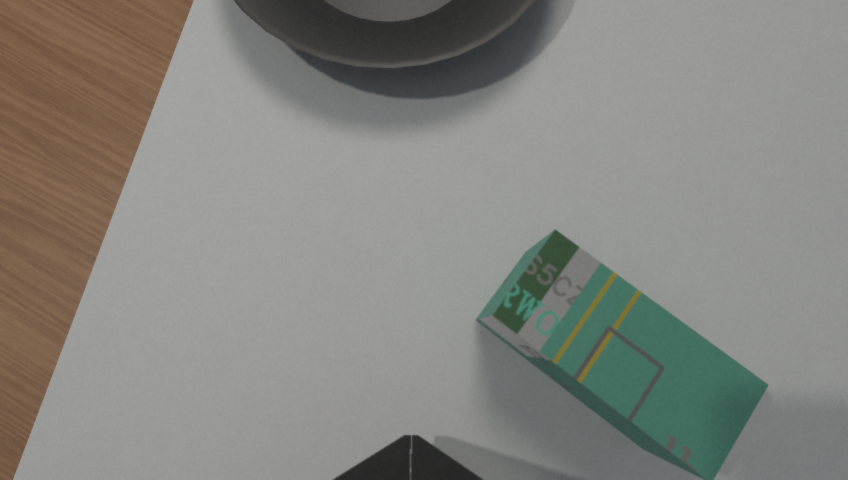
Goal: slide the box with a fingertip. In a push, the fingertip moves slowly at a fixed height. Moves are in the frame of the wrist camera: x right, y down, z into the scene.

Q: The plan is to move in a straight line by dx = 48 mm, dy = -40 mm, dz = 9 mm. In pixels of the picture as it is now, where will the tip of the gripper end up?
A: (549, 328)

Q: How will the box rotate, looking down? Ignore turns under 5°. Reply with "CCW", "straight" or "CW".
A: CW
